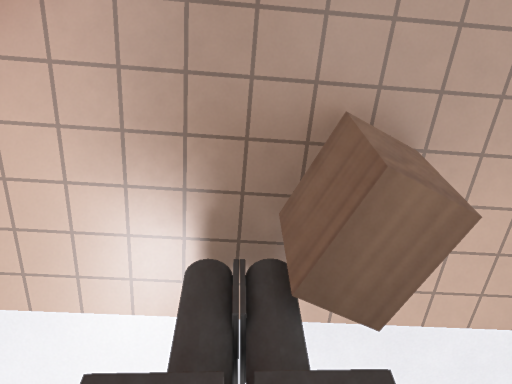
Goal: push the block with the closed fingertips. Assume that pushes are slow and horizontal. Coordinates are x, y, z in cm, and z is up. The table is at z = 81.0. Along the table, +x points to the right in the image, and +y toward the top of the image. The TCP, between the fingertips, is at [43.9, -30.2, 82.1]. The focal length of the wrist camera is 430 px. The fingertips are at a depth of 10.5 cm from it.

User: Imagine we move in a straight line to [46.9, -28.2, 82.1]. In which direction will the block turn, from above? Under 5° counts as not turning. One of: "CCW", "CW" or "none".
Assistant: CCW

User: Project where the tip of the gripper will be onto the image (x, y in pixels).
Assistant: [371, 225]

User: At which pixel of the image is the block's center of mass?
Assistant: [361, 215]
